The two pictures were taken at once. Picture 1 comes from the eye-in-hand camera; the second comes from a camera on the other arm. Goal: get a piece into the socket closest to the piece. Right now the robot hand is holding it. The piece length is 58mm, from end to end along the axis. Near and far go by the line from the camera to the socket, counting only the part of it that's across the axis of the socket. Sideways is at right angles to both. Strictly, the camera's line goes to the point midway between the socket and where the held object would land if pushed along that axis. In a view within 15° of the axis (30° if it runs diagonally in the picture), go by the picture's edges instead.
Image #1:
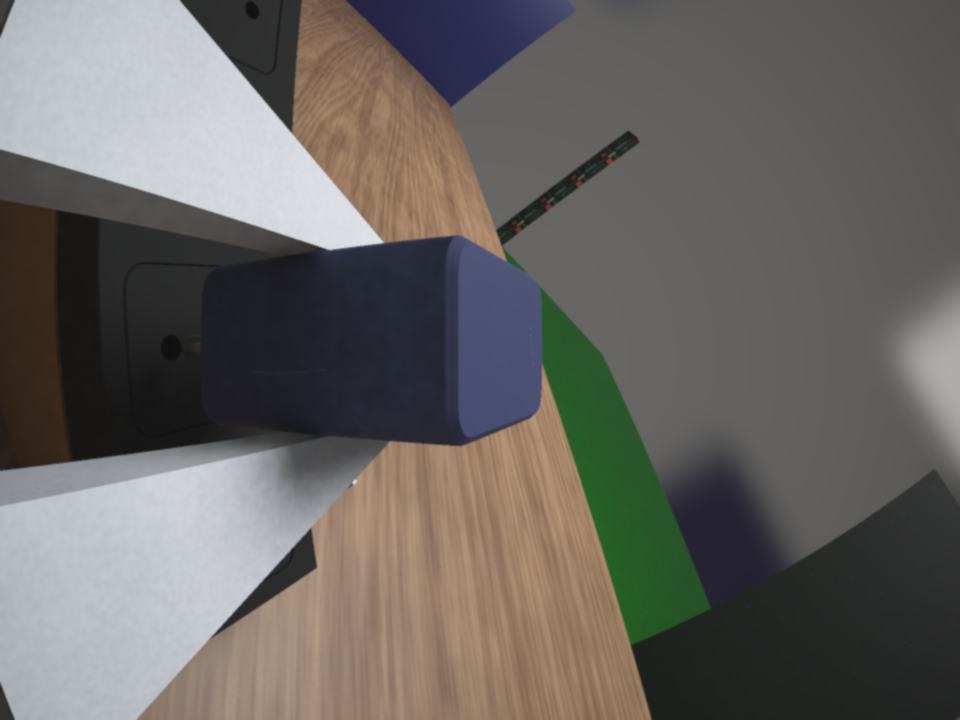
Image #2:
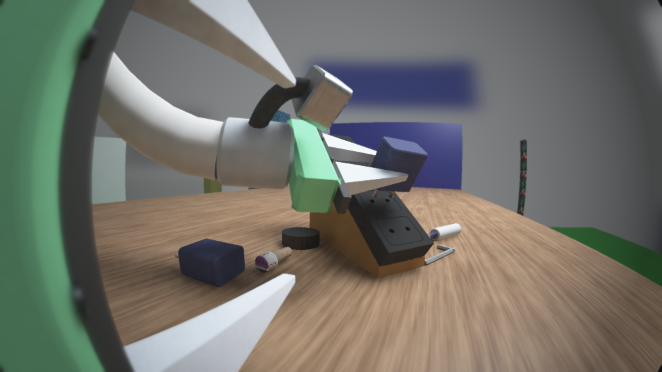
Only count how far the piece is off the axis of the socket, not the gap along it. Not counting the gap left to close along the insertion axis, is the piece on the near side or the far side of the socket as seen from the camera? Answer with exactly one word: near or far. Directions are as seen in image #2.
near

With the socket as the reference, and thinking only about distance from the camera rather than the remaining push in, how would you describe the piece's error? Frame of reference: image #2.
Closer to the camera than the target

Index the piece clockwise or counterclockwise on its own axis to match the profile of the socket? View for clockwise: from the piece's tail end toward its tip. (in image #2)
Counterclockwise

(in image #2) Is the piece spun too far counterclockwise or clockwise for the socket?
Clockwise
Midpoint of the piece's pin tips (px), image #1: (226, 348)
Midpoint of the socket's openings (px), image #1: (207, 344)
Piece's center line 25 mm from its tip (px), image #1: (324, 346)
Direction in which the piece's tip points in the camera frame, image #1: [-0.94, 0.00, 0.35]
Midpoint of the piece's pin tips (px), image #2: (382, 196)
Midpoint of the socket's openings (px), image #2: (379, 200)
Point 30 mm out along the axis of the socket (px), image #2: (391, 176)
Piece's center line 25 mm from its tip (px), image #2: (392, 175)
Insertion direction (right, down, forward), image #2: [-0.25, 0.79, 0.56]
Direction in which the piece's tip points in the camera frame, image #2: [-0.25, 0.79, 0.56]
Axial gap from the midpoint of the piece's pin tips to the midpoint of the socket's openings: 6.1 mm
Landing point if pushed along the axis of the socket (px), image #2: (380, 201)
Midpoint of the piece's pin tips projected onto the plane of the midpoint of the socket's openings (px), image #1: (207, 348)

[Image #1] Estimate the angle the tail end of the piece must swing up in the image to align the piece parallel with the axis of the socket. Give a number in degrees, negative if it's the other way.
0.0
